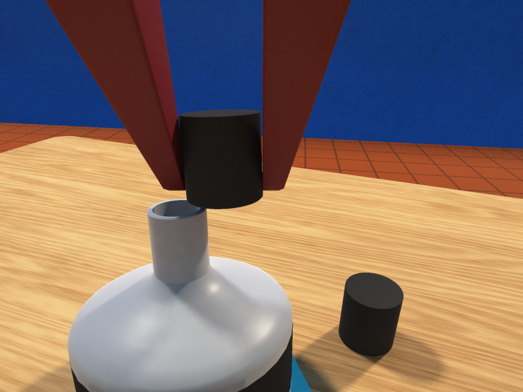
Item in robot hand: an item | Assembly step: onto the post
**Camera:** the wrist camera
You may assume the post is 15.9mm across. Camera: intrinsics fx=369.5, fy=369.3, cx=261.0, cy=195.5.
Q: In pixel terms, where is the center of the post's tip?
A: (177, 207)
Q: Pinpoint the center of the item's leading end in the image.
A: (225, 196)
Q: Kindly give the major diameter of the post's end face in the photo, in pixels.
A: 60
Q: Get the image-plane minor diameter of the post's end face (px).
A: 20
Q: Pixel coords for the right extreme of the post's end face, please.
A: (206, 205)
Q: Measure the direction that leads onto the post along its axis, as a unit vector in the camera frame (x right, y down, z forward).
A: [0.01, 0.95, 0.32]
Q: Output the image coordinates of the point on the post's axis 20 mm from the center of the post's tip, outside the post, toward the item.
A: (170, 134)
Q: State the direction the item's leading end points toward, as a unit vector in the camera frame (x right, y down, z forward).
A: [0.03, 0.95, 0.30]
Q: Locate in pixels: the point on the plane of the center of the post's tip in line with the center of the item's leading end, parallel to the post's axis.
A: (225, 206)
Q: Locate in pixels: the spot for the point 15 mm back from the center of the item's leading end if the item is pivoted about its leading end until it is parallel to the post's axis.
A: (222, 141)
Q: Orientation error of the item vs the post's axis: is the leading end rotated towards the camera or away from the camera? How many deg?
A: 1 degree towards
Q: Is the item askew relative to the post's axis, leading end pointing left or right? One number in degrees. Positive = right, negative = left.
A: 1
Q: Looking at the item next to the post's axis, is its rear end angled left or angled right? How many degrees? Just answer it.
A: 1 degree left
